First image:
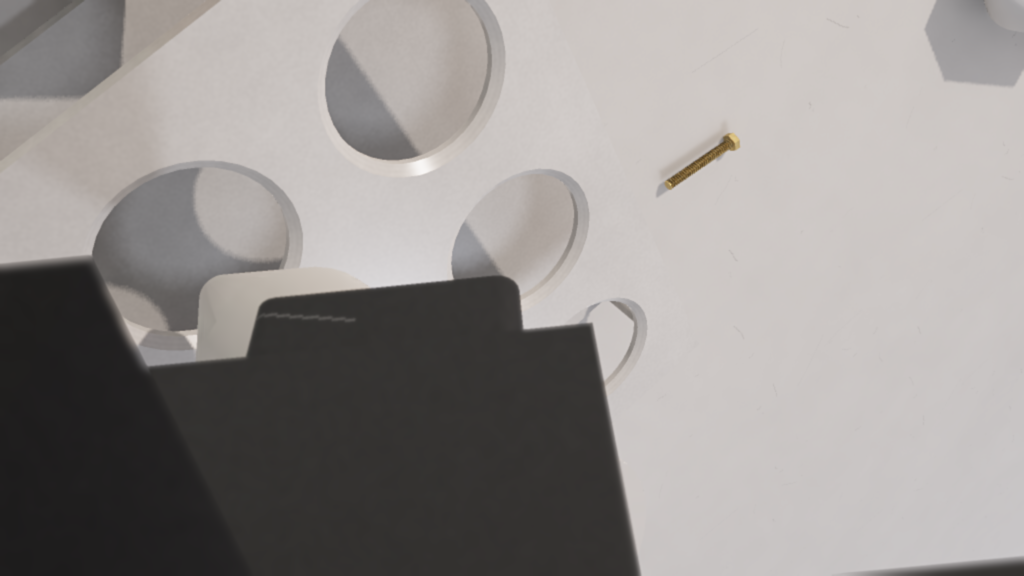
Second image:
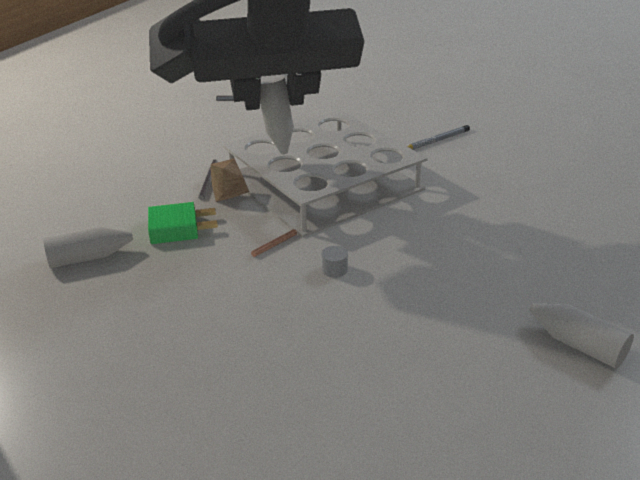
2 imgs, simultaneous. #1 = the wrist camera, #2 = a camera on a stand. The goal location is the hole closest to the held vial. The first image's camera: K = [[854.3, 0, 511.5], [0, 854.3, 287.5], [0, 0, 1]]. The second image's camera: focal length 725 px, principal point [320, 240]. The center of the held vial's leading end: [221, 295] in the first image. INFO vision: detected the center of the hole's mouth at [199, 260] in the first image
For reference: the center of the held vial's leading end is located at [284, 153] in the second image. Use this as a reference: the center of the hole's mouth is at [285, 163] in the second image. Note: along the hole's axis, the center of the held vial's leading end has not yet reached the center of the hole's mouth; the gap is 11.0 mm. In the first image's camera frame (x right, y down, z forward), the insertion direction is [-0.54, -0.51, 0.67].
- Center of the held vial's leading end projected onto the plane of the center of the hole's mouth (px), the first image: [199, 258]
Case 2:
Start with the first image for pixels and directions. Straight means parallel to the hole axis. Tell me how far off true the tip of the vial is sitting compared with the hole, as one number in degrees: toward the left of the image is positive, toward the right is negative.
9°
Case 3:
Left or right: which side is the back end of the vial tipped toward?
Right
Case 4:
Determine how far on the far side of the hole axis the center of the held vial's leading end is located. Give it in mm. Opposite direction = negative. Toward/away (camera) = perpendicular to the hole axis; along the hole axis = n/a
-0.3
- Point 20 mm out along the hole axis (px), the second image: [284, 144]
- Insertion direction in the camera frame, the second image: [0.02, 0.83, 0.56]
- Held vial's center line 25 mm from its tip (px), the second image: [279, 127]
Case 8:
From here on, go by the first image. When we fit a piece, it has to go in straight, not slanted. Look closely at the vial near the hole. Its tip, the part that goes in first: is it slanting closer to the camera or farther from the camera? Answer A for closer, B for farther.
B
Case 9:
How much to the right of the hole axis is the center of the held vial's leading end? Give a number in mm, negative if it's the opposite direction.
0.2
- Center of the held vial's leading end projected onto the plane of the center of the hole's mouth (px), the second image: [284, 163]
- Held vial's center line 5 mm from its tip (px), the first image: [236, 308]
